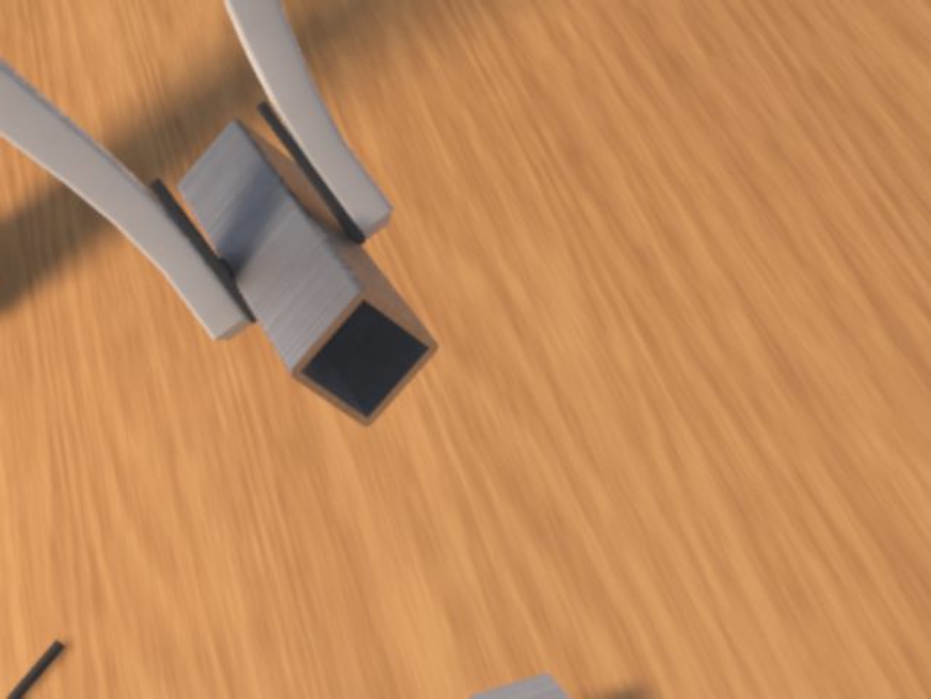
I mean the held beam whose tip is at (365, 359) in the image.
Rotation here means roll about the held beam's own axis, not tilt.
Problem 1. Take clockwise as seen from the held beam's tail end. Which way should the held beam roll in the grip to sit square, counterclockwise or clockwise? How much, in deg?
Counterclockwise, 15°
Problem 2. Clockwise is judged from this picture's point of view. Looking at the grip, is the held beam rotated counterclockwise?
Yes
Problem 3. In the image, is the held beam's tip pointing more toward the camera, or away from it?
Toward
